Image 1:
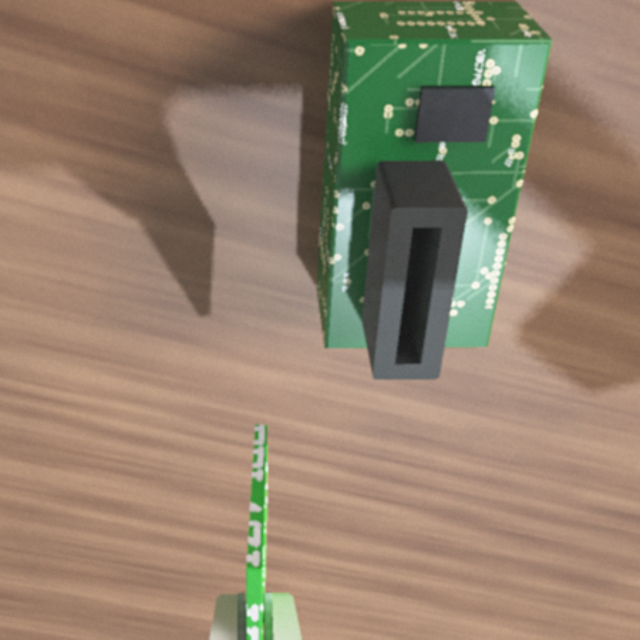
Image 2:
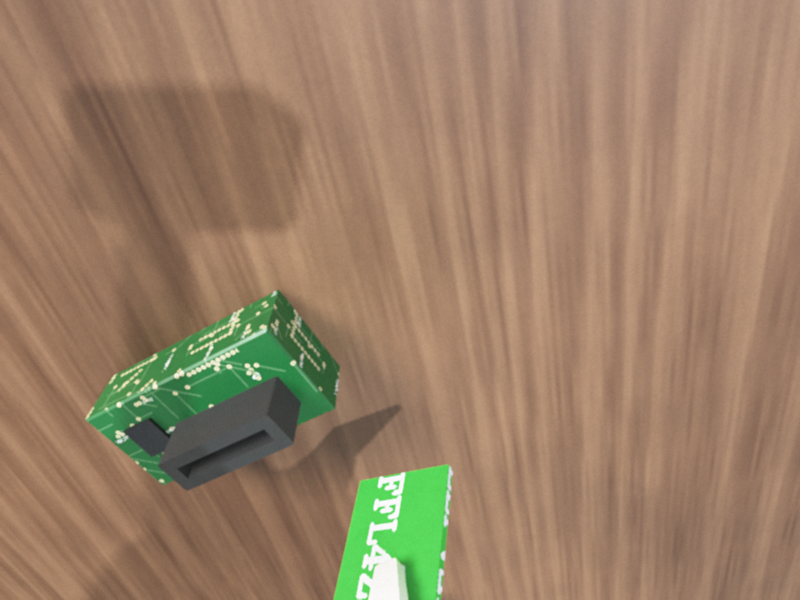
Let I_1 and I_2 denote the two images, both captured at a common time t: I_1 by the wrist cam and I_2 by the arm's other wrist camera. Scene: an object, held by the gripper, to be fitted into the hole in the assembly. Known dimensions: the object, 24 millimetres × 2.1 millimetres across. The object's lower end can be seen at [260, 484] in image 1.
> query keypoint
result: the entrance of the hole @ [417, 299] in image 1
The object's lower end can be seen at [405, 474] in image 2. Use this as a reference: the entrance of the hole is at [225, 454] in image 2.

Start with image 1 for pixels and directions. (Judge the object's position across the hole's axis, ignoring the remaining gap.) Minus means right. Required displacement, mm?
-28.7 mm
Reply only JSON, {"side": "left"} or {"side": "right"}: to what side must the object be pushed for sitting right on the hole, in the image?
{"side": "right"}
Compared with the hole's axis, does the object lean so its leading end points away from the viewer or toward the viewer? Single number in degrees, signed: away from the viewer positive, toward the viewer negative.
13
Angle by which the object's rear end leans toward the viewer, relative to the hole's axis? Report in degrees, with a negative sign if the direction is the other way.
13
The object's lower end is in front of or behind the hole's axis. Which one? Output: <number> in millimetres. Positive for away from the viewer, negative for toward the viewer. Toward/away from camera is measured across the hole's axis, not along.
31.9
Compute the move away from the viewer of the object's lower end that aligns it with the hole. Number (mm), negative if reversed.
-31.9
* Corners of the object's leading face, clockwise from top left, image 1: [255, 423], [267, 424], [266, 542], [253, 541]
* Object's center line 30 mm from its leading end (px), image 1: [254, 629]
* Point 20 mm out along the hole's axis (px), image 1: [446, 395]
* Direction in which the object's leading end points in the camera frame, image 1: [0.03, -0.33, 0.94]
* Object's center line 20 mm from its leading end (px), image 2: [391, 558]
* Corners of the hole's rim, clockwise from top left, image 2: [176, 468], [264, 429], [274, 440], [188, 478]
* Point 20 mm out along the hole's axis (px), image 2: [201, 528]
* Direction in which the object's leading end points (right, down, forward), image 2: [0.15, -0.65, 0.74]
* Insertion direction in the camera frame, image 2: [-0.02, -0.53, 0.85]
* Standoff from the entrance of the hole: 4.4 mm
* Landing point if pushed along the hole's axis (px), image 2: [404, 460]
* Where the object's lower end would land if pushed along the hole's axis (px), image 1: [260, 464]
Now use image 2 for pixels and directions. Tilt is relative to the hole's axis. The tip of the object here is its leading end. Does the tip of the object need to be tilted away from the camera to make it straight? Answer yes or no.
yes
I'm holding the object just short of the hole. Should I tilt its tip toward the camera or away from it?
Away from the camera.
